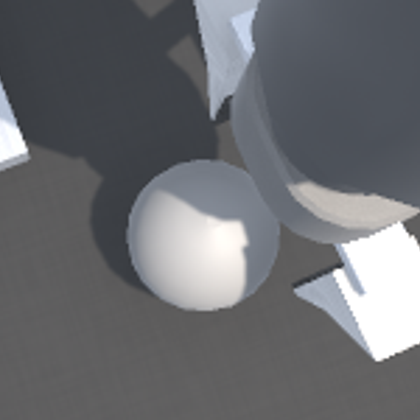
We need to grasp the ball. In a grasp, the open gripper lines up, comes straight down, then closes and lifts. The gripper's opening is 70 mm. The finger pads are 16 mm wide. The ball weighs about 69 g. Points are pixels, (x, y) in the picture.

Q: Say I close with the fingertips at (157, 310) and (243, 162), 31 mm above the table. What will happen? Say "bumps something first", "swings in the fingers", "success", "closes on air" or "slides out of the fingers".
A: success
